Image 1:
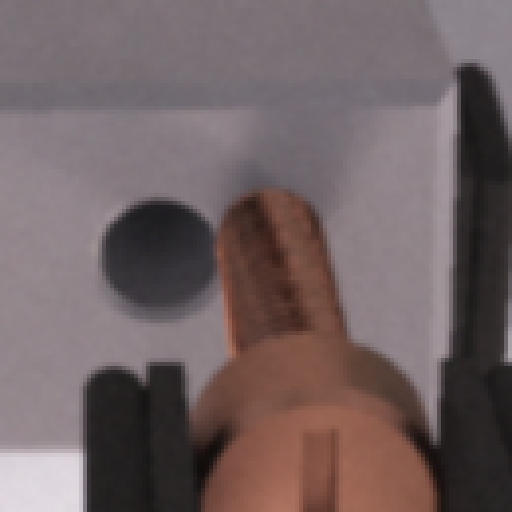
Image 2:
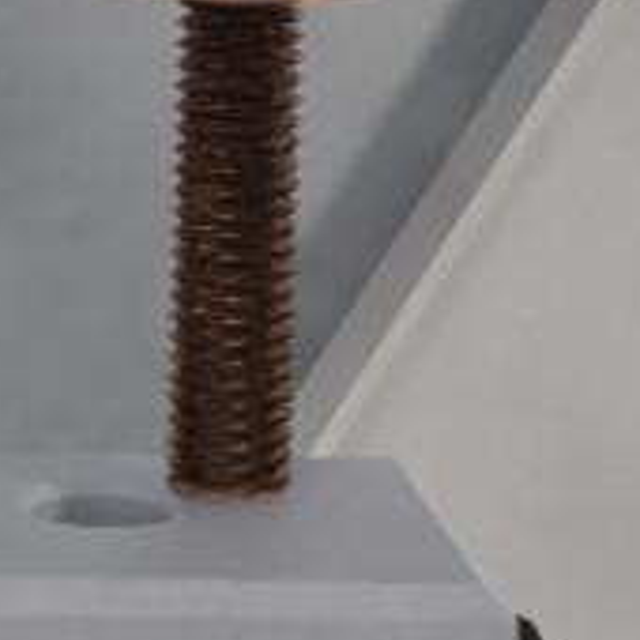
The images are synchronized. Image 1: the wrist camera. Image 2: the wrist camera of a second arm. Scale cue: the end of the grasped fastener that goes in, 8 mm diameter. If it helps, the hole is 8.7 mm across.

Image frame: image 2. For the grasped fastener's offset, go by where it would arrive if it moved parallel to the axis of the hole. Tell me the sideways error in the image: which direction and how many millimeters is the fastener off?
Right, 7.6 mm
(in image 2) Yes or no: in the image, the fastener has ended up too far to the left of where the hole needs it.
No
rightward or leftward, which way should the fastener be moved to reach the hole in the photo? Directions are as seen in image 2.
leftward
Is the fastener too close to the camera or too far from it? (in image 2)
Too far
